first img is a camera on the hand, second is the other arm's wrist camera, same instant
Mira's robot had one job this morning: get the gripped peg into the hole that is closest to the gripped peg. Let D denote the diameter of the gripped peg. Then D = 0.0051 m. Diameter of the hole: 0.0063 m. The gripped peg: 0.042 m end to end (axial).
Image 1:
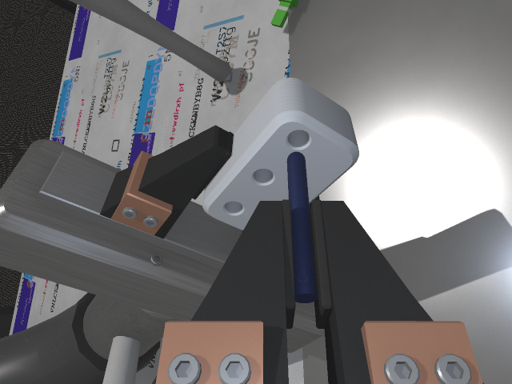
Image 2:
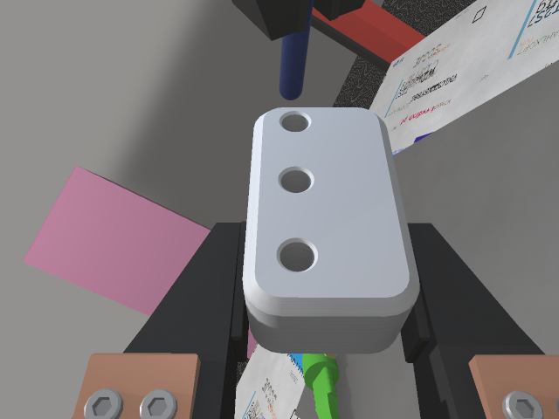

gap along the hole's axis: 6.9 mm
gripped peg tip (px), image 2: [289, 97]
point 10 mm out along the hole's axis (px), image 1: [300, 162]
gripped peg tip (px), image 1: [295, 154]
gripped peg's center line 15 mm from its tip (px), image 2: [295, 36]
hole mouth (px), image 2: [295, 121]

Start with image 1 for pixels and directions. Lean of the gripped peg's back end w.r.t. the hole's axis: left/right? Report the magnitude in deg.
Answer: left, 0.4°

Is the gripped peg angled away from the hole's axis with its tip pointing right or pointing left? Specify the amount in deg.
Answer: right, 0.4°
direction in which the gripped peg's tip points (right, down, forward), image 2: [-0.06, 0.54, 0.84]

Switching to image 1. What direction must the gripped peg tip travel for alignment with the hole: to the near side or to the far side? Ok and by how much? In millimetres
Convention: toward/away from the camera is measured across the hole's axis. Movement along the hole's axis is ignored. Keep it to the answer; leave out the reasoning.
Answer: far side, 0.6 mm

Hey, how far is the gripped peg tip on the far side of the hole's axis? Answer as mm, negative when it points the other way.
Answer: -0.6

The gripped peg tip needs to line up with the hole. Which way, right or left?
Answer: right

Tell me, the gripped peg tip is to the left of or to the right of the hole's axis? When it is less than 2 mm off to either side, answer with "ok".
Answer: ok
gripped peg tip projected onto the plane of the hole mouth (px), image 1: [294, 138]
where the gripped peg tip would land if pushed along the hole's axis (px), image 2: [289, 122]
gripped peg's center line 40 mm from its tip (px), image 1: [304, 289]
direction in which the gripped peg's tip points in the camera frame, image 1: [0.01, -0.79, 0.62]

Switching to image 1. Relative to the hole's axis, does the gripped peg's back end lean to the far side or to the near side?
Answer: far side
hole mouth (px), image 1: [298, 140]
